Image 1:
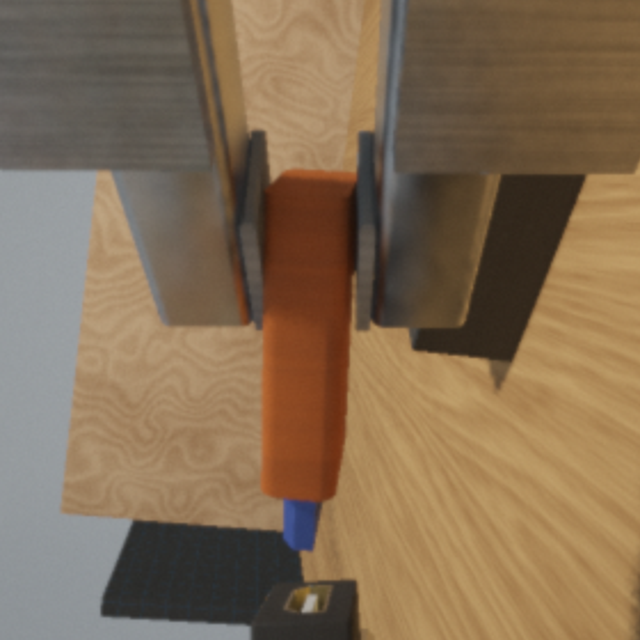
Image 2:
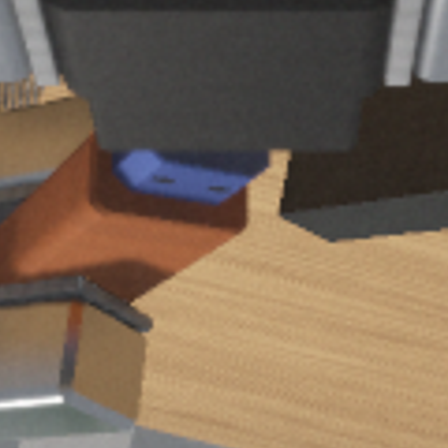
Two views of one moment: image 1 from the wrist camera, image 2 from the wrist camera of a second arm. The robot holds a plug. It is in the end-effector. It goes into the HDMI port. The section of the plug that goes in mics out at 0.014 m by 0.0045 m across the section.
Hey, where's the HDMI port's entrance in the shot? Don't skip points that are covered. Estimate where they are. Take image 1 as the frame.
(308, 598)
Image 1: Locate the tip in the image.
(304, 519)
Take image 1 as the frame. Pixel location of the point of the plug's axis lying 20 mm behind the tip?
(308, 393)
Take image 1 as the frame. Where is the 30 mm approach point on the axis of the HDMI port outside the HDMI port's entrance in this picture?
(299, 388)
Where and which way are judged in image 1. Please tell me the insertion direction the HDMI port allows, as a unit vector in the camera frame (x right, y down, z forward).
[0.06, 0.98, -0.19]
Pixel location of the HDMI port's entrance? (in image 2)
(228, 88)
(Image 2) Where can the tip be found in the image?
(210, 149)
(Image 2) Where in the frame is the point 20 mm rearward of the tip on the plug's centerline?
(133, 210)
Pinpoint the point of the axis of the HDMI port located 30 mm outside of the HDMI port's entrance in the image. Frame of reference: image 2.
(235, 234)
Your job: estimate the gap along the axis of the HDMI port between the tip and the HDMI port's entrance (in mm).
11.2
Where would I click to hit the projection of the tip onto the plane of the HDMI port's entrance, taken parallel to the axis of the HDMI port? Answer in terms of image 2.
(205, 87)
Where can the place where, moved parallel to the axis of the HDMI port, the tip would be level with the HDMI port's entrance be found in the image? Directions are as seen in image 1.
(308, 602)
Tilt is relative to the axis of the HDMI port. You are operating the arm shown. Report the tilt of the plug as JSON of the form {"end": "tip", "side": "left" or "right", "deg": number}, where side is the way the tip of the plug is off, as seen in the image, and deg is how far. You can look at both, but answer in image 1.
{"end": "tip", "side": "left", "deg": 3.8}
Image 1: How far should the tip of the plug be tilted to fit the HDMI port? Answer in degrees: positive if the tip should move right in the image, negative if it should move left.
+3.8°
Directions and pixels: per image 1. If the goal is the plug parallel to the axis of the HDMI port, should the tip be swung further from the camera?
no
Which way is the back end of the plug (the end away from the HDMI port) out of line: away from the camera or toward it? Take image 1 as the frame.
Toward it
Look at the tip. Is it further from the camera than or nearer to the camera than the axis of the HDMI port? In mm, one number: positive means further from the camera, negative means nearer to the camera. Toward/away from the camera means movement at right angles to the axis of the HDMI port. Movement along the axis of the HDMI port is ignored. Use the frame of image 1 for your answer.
-2.1
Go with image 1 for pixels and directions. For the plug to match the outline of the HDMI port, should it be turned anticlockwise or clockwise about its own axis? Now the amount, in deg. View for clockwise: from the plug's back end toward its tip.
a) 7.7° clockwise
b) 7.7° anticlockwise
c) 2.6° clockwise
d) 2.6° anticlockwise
d
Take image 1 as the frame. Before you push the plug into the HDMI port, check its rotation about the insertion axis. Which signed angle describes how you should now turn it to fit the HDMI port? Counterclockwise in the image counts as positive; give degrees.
+2.6°
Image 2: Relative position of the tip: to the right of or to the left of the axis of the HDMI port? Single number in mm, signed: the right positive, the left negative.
-2.1
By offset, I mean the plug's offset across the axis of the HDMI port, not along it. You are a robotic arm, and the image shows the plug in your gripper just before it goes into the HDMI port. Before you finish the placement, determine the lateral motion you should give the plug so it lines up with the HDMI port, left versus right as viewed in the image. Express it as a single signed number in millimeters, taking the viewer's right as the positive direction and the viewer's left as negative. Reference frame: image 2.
+2.1 mm
